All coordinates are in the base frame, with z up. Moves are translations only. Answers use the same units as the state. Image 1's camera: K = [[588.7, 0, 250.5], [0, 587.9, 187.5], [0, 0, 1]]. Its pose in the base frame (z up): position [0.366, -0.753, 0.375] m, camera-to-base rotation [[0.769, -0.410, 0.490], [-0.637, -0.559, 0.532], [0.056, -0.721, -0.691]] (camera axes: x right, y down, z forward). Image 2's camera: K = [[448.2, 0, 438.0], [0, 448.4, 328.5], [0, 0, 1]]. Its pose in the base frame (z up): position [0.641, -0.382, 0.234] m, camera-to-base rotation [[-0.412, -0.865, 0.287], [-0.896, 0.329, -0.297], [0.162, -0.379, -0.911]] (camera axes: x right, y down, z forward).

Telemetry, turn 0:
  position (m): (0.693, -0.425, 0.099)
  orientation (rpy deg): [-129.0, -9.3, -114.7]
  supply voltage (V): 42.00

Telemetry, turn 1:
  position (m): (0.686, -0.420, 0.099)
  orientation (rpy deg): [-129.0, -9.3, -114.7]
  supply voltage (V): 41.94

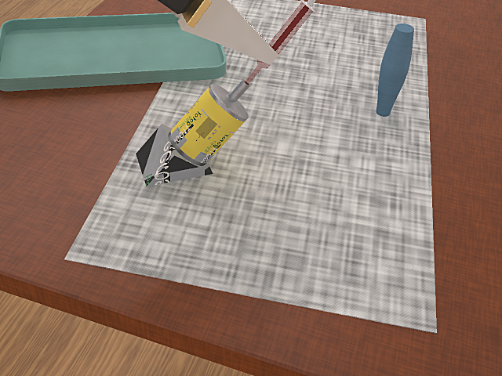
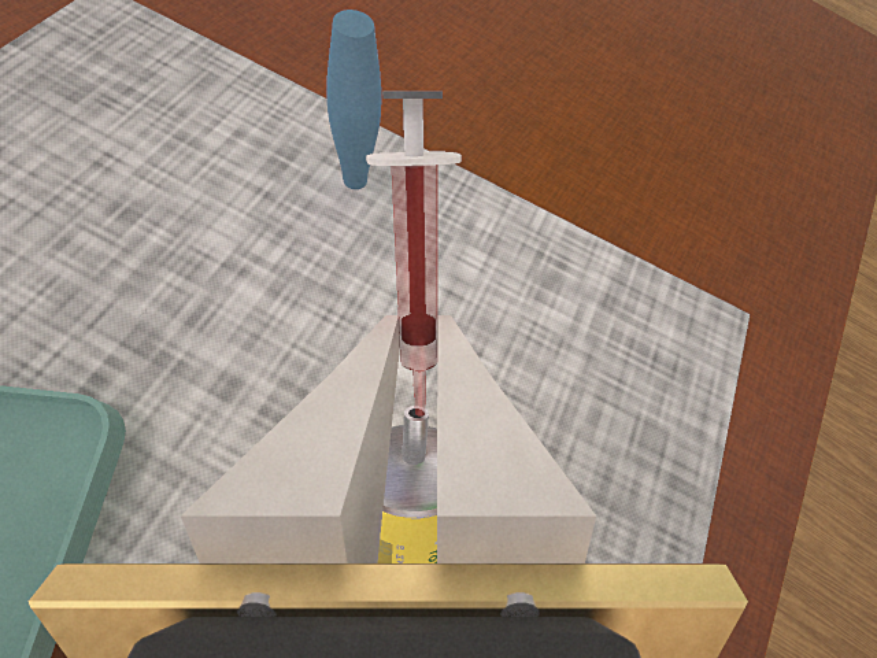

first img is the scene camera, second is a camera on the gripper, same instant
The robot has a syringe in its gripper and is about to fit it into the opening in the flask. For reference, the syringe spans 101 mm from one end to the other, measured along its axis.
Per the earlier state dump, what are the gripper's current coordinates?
(0.686, -0.420, 0.099)
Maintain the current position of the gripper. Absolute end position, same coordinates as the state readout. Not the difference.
(0.686, -0.420, 0.099)
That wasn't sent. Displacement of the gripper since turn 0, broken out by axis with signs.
(-0.007, 0.005, 0.000)
